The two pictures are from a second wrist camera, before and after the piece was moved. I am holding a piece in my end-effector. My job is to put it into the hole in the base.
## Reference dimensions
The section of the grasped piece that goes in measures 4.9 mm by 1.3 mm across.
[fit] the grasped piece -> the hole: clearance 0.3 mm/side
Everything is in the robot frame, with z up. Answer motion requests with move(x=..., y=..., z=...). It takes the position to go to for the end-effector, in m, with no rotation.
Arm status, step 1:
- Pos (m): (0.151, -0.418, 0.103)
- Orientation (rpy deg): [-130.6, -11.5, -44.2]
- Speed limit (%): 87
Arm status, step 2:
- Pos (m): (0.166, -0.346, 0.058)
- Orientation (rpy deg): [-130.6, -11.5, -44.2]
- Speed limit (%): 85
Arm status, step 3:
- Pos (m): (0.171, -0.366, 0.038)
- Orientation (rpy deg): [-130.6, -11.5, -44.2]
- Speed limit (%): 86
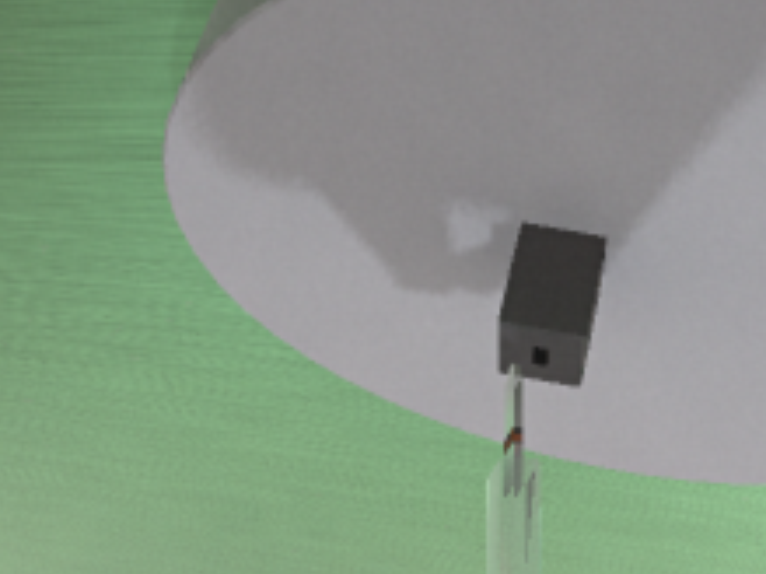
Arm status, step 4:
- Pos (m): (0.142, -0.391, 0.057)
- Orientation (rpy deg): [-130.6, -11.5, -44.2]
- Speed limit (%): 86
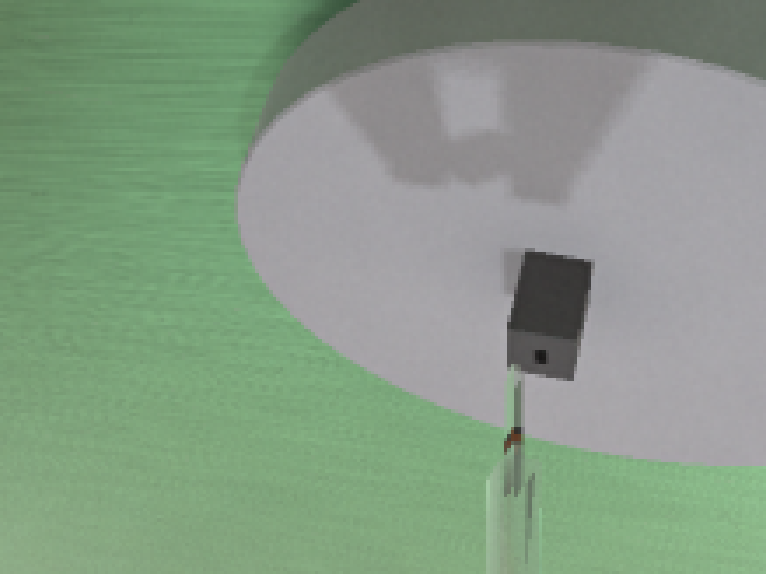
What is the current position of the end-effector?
(0.142, -0.391, 0.057)
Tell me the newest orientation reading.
[-130.6, -11.5, -44.2]
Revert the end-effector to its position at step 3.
move(x=0.171, y=-0.366, z=0.038)
